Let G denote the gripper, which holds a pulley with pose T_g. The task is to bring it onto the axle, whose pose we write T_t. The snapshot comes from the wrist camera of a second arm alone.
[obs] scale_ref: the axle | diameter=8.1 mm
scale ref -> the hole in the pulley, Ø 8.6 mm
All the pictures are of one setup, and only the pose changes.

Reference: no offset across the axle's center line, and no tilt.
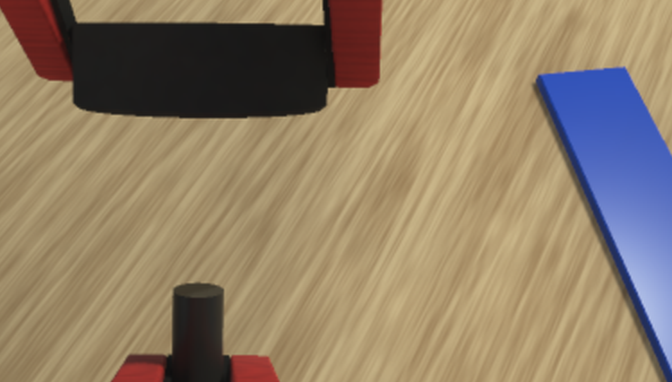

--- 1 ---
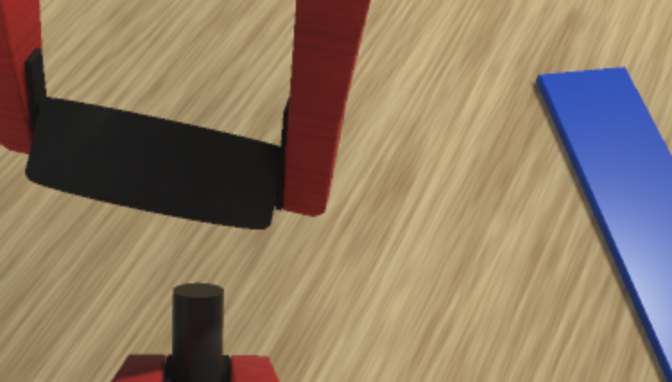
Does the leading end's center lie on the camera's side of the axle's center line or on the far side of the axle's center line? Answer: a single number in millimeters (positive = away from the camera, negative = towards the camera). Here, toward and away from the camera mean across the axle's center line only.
1.4
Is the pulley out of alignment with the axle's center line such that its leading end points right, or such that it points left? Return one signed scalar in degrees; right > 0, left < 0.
-11.6
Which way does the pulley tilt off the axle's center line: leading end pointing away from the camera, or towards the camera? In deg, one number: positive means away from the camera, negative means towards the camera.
-7.8

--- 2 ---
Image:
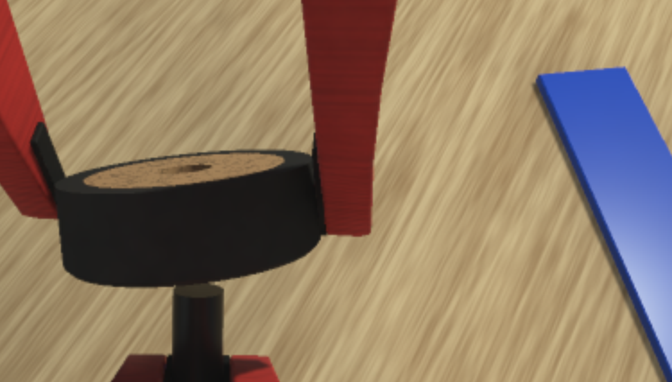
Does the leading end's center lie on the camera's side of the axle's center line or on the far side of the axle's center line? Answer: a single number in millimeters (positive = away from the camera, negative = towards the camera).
-3.1
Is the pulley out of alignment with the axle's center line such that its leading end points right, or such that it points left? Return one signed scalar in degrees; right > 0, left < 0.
6.4
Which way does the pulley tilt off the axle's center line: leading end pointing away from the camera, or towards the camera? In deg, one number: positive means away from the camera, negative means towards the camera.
-0.9

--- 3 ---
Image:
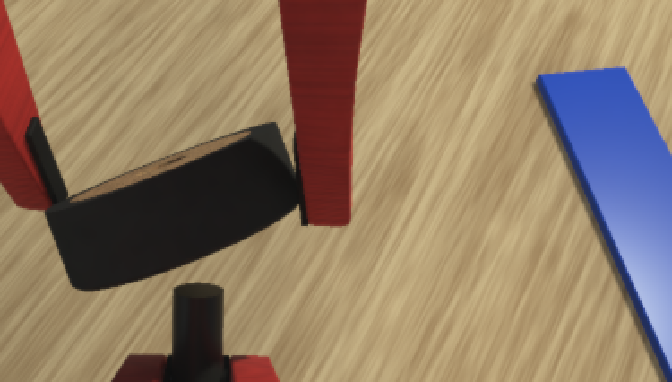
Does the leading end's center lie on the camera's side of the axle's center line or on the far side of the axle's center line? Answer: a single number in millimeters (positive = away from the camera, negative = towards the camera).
2.7
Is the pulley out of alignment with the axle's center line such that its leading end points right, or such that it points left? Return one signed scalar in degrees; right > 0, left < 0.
21.3
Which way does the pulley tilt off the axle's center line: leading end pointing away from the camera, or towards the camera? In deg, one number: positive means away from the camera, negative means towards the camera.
-3.8
